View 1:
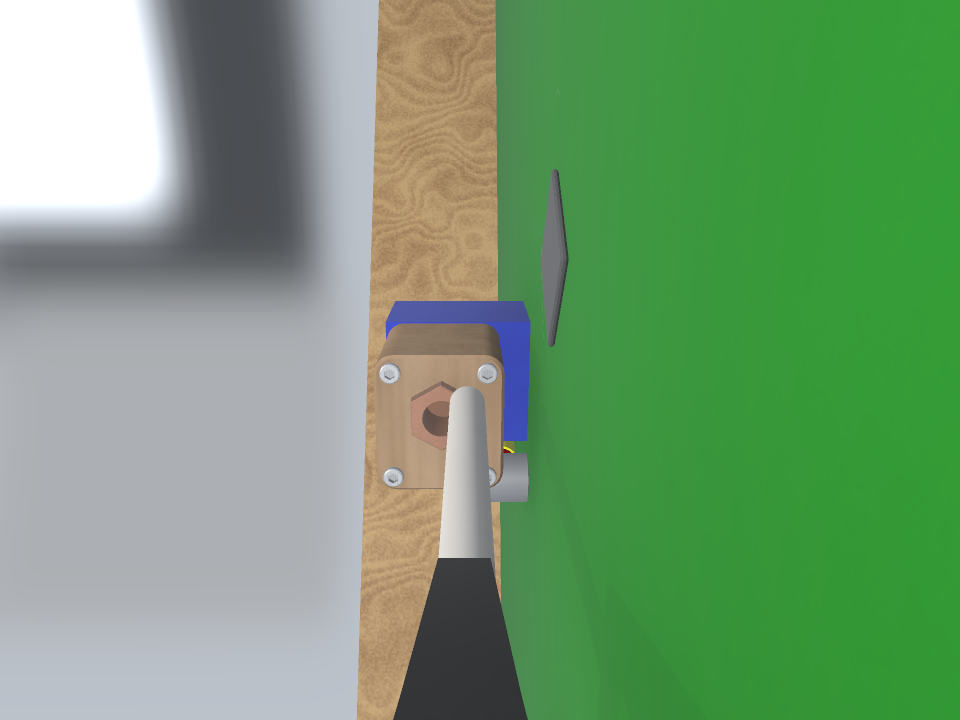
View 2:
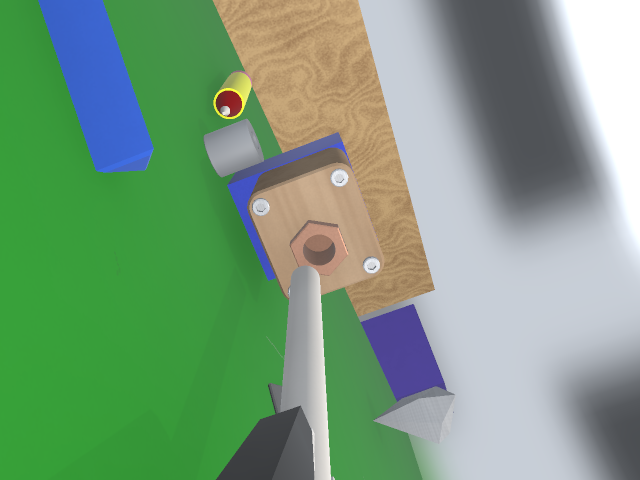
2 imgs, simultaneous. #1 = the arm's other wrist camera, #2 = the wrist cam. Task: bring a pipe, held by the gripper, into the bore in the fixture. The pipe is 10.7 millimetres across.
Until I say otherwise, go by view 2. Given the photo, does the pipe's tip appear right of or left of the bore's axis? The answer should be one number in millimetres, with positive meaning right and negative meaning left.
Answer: -5.3
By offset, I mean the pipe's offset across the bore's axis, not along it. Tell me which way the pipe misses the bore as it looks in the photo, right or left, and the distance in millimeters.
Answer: Left, 5.3 millimeters
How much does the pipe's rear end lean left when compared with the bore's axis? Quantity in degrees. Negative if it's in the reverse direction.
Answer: 0
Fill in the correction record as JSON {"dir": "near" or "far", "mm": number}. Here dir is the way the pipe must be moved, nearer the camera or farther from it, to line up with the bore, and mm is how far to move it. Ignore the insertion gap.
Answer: {"dir": "near", "mm": 9.6}
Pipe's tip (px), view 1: x=467, y=402
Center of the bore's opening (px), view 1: x=441, y=418
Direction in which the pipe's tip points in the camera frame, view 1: [-0.02, -0.30, 0.95]
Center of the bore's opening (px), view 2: x=319, y=250
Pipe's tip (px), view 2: x=305, y=279
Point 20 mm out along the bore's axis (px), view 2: x=320, y=268
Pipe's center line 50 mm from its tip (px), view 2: x=304, y=342
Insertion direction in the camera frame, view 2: [-0.02, -0.30, 0.95]
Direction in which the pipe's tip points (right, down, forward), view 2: [-0.02, -0.30, 0.95]
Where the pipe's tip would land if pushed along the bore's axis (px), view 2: x=305, y=274
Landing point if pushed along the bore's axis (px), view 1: x=467, y=397
